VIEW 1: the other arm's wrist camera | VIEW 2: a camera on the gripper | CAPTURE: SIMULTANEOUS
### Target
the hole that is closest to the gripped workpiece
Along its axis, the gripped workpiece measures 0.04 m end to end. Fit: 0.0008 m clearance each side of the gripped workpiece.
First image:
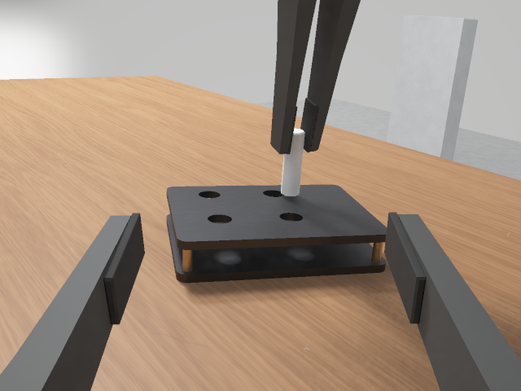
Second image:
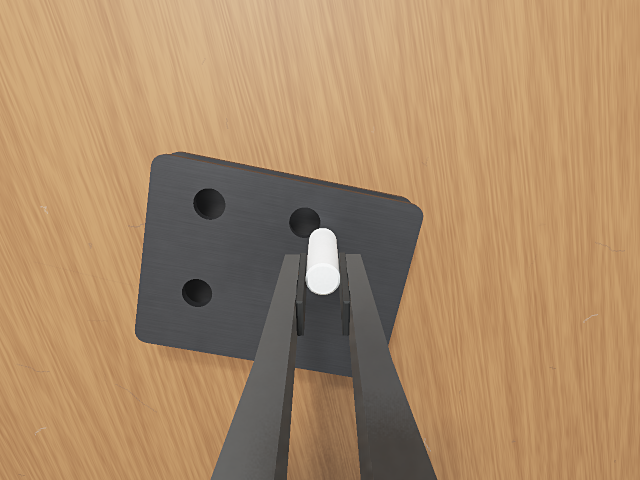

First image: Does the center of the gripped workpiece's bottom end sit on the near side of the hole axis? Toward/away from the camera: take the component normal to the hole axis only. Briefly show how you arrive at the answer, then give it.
The first image: leading end at [289, 193], hole at [273, 193]
The second image: leading end at [322, 240], hole at [304, 222]
Let g be the gap along the axis, d the offset away from the first image's camera, and s the offset to the right in the first image
s ≈ 10.0 mm
In the first image it looks 0.6 mm out along the axis: 0.95 g + 0.32 d = 0.6
In the second image it looks 7.0 mm out along the axis: 0.22 g - 0.89 d + 0.41 s = 7.0
Solving: g = 1.6 mm, d = -2.9 mm
Answer: yes
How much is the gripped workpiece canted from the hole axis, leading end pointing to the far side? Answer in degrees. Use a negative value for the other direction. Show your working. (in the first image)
If it were straight, the gripped workpiece would be seen about 72° from end-on
It's seen about 68° from end-on
Its back end leans 72 - 68 = 4° to the near side, so its leading end points to the far side
Answer: 4
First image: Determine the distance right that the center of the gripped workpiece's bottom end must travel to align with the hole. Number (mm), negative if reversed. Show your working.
Leading end at [289, 193], hole at [273, 193]
Gap along the axis ≈ 1.7 mm
Pushed straight in, it lands at [289, 196]
Its miss has a component of 16.3 px right
Scale that way ≈ 1.63 px/mm
Offset = 16.3 / 1.63 = 10.0 mm
Answer: -10.0
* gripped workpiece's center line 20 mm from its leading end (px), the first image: [292, 162]
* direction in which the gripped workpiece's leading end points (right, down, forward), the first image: [-0.06, 0.92, 0.39]
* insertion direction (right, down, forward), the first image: [-0.06, 0.94, 0.32]
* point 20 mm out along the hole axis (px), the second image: [304, 234]
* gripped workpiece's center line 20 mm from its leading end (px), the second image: [322, 258]
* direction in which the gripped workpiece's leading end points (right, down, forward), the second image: [0.01, -0.32, 0.95]
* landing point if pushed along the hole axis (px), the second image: [322, 239]
